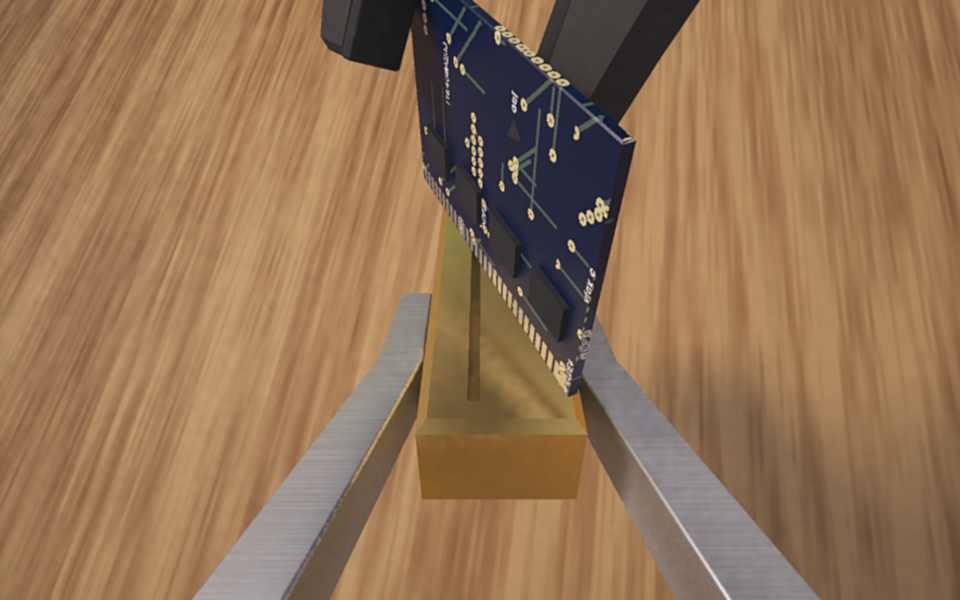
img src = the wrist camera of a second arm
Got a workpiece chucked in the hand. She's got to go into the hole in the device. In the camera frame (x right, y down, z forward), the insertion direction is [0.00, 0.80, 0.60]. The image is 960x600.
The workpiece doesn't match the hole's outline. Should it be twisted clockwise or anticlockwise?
clockwise
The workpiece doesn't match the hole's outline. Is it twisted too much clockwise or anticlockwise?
anticlockwise
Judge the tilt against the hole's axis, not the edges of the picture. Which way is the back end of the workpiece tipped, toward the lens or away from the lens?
Toward the lens
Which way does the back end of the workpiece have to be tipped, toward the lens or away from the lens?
Away from the lens
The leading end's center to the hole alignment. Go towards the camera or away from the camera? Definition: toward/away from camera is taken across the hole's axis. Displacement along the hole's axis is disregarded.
Away
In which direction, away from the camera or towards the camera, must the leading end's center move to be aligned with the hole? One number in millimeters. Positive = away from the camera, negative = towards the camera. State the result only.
+6
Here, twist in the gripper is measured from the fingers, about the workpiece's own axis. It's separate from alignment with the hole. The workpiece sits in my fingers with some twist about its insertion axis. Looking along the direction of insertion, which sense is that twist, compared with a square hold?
Clockwise
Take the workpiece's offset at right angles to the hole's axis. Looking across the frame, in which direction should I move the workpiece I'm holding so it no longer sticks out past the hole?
To the left.
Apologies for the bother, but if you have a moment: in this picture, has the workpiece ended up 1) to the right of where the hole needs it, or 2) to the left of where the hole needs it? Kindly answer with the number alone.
1
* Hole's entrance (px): (475, 289)
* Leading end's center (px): (487, 267)
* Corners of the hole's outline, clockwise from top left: (472, 219), (480, 219), (480, 398), (467, 398)
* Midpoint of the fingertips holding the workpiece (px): (445, 101)
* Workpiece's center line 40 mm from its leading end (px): (490, 49)
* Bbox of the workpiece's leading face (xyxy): [425, 179, 573, 392]
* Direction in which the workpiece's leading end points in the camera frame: [0.00, 0.67, 0.75]
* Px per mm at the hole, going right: 4.9
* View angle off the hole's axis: 55 degrees
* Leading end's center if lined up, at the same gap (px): (475, 251)
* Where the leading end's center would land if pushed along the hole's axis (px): (486, 307)
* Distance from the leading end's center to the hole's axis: 6 mm
